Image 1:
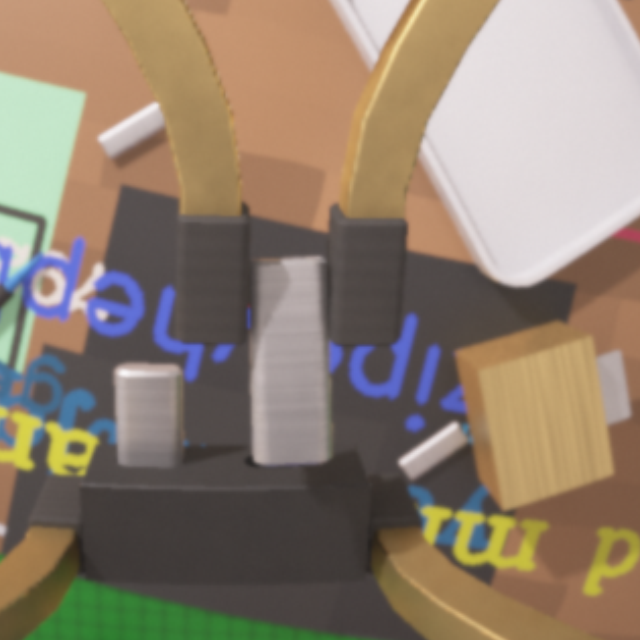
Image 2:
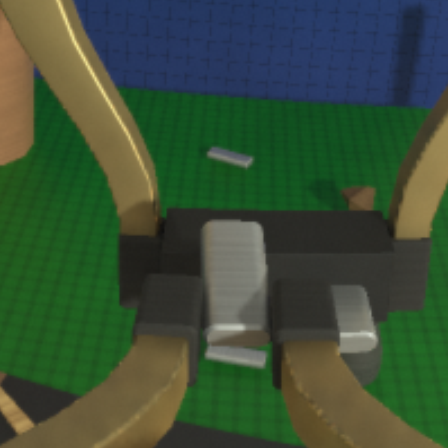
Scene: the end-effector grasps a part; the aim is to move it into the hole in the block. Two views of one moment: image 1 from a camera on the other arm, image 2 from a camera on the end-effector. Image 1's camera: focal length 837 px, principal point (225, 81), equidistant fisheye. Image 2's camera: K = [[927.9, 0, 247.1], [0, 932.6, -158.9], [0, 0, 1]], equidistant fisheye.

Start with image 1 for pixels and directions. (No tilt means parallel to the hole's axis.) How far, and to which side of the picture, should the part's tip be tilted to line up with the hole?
3° to the left
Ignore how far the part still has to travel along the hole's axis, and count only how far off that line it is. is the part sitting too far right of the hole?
yes
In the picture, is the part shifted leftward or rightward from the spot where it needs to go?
It's shifted rightward.
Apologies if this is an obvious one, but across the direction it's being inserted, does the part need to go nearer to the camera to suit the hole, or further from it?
further
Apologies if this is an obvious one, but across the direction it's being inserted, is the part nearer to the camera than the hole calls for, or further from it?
nearer
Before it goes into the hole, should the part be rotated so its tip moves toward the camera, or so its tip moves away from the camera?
It should be rotated so its tip moves away from the camera.
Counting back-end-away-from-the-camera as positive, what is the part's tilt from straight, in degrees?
7 degrees
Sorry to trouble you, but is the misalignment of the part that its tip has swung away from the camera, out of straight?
No
